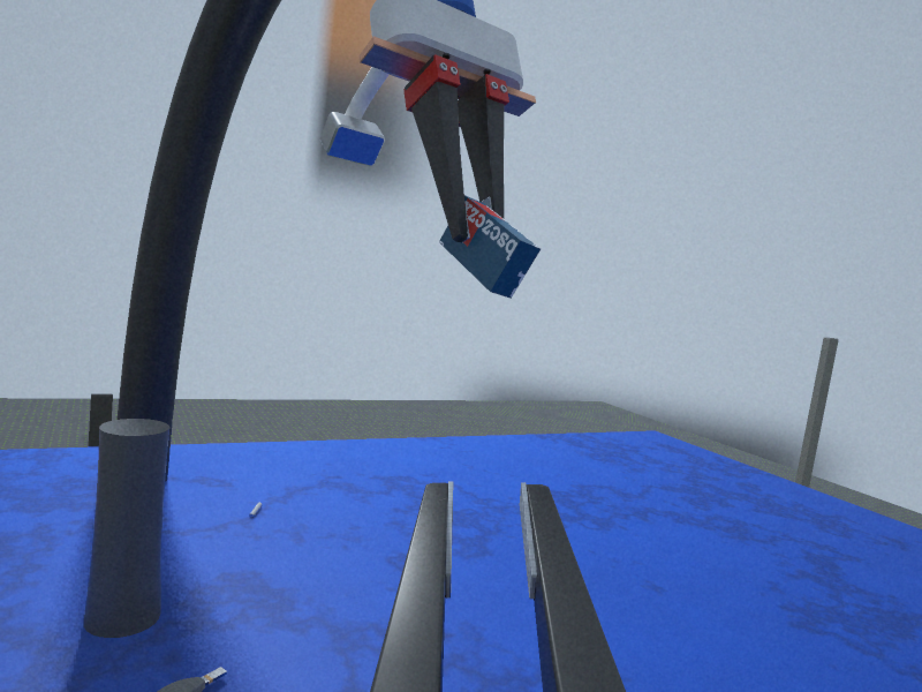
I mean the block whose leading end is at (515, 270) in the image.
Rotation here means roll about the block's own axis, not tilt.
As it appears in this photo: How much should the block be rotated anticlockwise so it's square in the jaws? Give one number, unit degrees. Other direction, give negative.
+9

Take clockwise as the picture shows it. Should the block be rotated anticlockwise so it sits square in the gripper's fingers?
Yes

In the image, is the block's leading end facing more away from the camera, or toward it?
Toward
